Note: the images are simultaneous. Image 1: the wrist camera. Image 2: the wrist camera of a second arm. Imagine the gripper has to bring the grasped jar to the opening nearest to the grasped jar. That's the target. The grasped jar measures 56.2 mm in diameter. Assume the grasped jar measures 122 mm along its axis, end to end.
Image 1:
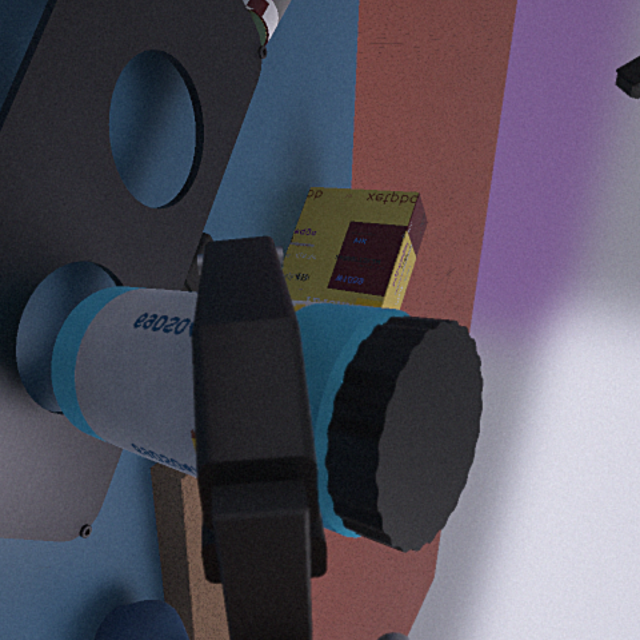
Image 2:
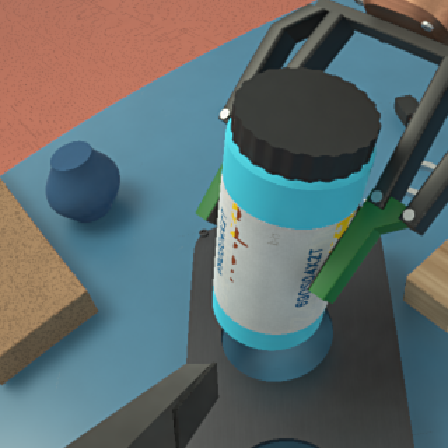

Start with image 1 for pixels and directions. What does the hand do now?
Swing the grasped jar's rear end 11° farther from the camera, pivoting on its leading end. Shift the grasped jar 5.0 mm up in the image and 2.1 mm closer to the camera. Then slide it straight in.
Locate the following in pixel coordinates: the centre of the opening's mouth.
x=80, y=339
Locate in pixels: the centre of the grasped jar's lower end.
x=116, y=362
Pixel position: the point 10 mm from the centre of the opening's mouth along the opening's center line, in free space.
x=99, y=344
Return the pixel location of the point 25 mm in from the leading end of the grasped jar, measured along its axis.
x=160, y=372
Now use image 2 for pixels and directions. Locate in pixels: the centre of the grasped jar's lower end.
x=268, y=304
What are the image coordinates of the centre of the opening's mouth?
x=276, y=331
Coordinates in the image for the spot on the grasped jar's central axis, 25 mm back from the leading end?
x=273, y=274
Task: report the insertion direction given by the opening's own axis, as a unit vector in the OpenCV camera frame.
[0.00, 0.55, 0.84]
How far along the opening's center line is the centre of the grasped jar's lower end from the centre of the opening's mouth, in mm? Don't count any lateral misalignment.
18.4 mm
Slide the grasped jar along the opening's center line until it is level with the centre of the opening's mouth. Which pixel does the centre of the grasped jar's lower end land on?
x=271, y=324
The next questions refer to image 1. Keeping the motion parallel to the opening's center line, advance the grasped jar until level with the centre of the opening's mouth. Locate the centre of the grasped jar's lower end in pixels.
x=81, y=353
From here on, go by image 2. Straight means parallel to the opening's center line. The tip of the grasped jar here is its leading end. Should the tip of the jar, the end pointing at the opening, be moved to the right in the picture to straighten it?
Yes
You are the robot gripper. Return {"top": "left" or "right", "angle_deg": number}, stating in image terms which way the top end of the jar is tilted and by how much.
{"top": "right", "angle_deg": 12}
